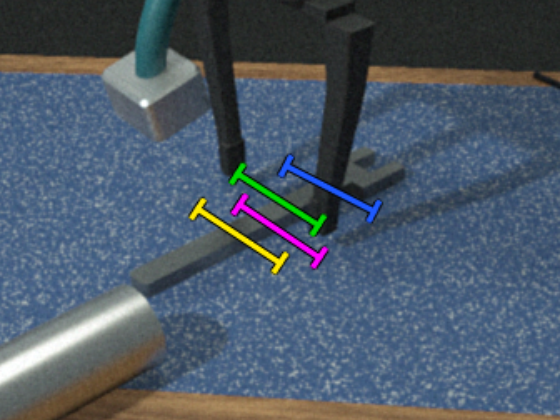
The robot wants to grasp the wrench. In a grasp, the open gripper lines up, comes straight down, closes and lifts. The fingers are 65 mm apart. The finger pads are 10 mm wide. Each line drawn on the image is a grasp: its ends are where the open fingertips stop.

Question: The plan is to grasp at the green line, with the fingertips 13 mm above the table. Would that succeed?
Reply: No.
